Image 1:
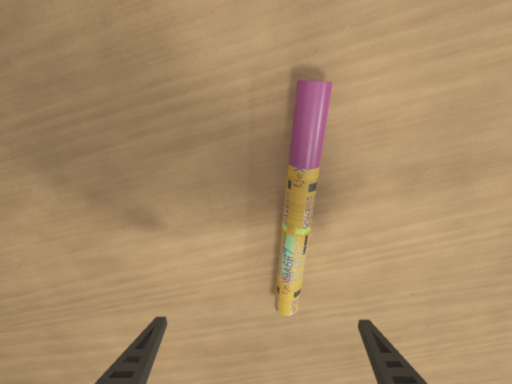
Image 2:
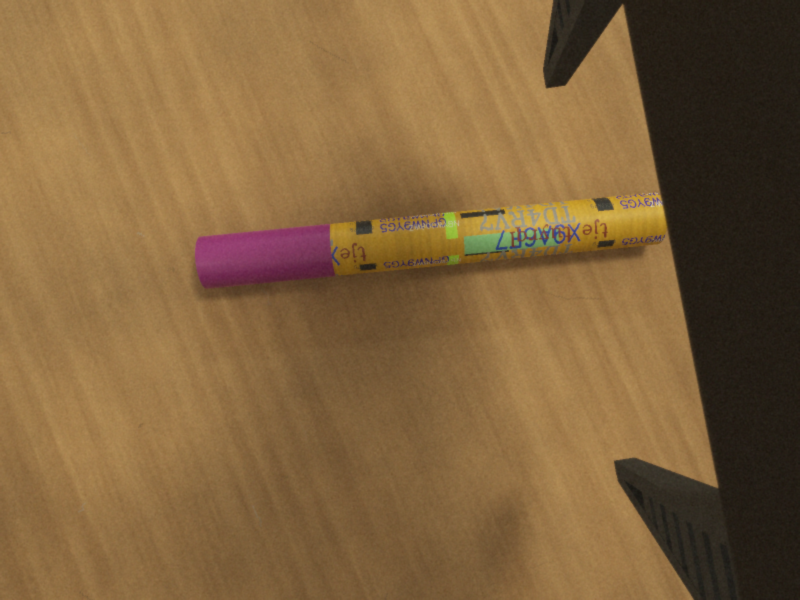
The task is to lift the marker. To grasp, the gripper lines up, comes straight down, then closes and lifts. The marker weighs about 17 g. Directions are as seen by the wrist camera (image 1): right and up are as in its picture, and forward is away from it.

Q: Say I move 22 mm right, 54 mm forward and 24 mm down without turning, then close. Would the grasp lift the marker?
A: No

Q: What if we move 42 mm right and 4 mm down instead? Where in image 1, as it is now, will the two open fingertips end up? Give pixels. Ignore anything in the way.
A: (256, 328) and (449, 331)

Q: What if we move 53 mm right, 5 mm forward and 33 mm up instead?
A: (279, 247) and (465, 248)
